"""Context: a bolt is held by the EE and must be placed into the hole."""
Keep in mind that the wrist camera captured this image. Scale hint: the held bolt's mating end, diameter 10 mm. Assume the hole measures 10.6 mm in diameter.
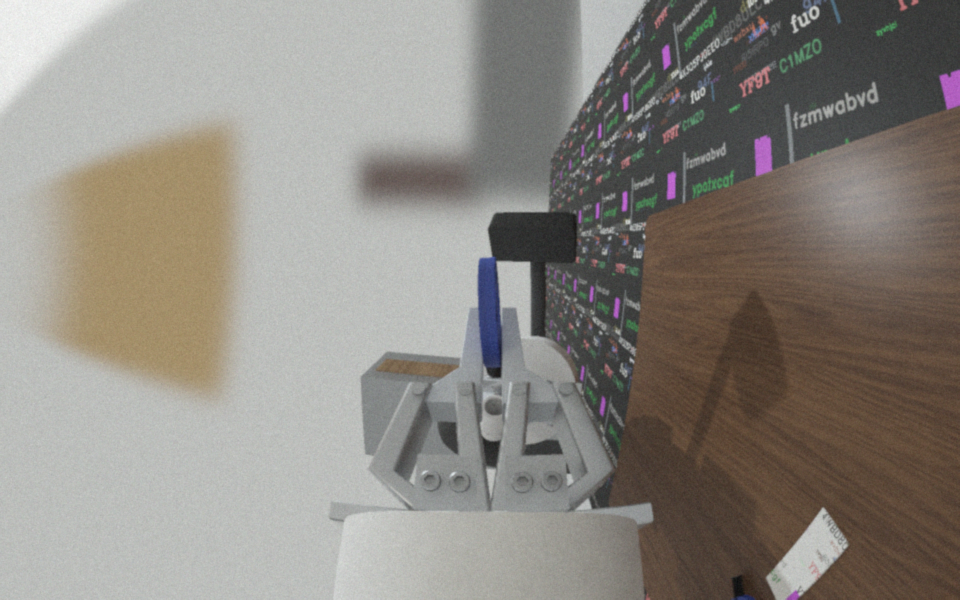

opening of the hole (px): [494, 406]
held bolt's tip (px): [497, 370]
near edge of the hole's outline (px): [494, 415]
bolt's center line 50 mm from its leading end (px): [488, 285]
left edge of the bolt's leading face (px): [486, 370]
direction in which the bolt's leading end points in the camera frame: [0.10, 0.74, 0.67]
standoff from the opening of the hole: 23 mm
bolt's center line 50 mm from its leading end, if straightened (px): [501, 285]
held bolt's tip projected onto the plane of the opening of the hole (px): [495, 397]
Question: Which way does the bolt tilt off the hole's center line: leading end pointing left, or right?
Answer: right
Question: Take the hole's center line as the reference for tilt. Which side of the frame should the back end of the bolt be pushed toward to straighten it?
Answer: Right
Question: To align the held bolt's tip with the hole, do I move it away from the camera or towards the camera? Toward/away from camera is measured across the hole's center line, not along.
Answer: towards
